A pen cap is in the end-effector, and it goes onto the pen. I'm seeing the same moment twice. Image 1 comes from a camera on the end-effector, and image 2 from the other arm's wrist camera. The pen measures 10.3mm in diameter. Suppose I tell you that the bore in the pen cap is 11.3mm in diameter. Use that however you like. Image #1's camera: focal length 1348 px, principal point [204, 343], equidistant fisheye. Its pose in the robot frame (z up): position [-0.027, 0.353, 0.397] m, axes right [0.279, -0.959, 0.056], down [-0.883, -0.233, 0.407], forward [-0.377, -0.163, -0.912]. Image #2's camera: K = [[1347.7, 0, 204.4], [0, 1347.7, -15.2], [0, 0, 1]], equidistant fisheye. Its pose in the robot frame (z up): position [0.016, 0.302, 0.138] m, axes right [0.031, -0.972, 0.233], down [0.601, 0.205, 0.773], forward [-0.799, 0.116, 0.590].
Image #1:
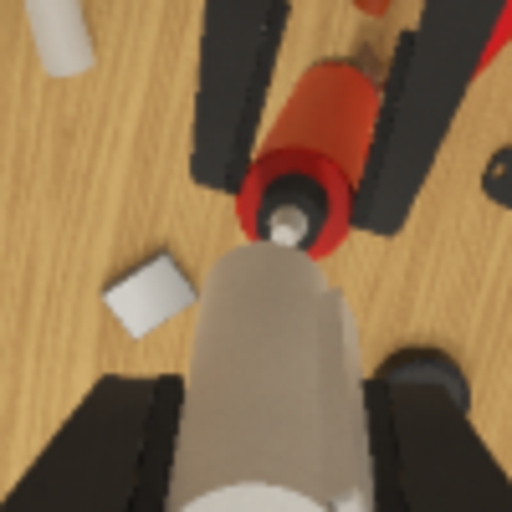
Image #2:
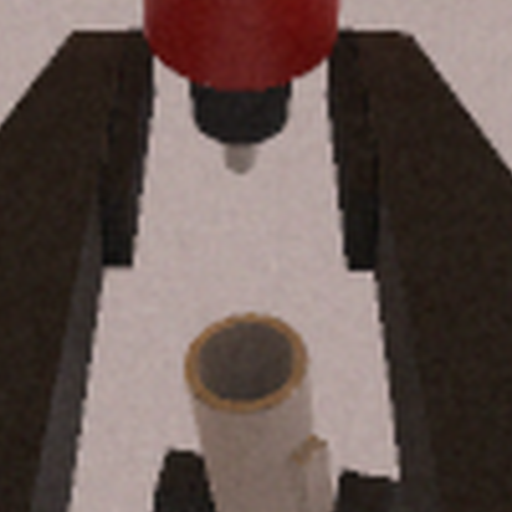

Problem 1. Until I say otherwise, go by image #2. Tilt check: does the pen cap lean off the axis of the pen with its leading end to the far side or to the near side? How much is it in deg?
near side, 1°
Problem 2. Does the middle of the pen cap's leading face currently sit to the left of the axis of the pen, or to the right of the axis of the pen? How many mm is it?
right, 0.8 mm
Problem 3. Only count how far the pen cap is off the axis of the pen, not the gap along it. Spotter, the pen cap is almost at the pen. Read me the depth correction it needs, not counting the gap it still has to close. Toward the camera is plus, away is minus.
-1.4 mm
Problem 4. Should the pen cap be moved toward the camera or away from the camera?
away from the camera
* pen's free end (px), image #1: [283, 237]
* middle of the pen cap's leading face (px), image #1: [265, 301]
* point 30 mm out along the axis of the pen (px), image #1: [256, 309]
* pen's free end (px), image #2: [240, 162]
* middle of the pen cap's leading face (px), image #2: [245, 361]
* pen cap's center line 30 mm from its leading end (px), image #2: [268, 492]
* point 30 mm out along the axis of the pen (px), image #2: [238, 349]
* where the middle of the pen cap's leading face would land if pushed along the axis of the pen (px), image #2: [248, 172]
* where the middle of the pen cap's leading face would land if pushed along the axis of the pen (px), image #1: [292, 229]
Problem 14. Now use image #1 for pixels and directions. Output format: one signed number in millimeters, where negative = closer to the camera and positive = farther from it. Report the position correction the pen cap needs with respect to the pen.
1.5
